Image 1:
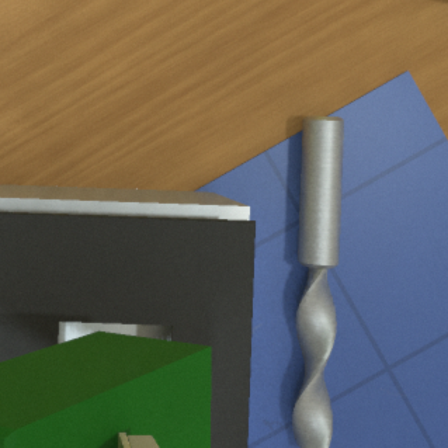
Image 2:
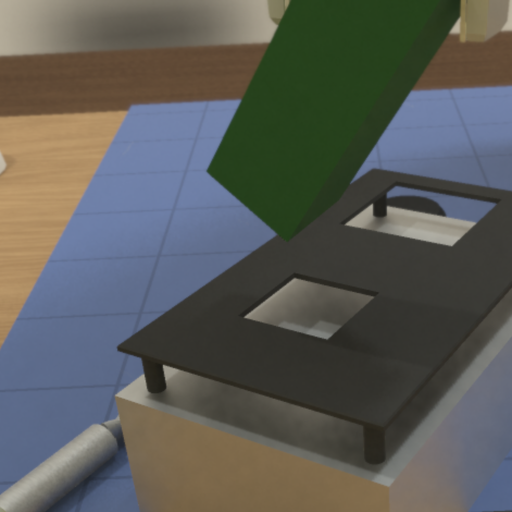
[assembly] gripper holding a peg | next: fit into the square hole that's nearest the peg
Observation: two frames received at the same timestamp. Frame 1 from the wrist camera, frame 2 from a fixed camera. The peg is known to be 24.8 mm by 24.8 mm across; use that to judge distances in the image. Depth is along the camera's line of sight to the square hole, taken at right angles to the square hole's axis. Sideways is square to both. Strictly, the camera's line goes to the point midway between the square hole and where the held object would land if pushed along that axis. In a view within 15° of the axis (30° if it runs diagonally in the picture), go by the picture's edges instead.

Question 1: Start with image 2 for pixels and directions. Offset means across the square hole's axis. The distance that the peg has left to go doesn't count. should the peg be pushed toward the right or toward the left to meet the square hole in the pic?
toward the right
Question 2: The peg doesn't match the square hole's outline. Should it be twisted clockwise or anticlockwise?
clockwise
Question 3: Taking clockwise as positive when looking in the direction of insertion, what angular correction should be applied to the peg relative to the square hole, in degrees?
2°
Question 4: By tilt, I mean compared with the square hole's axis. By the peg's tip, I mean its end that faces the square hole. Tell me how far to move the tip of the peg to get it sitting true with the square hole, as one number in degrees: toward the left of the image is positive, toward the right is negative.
-28°
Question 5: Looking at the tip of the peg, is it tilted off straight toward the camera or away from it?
Away
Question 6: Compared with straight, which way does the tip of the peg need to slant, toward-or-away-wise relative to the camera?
Toward the camera
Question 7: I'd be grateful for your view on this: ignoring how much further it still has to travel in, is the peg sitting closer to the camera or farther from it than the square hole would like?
closer
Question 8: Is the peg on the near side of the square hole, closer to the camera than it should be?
Yes
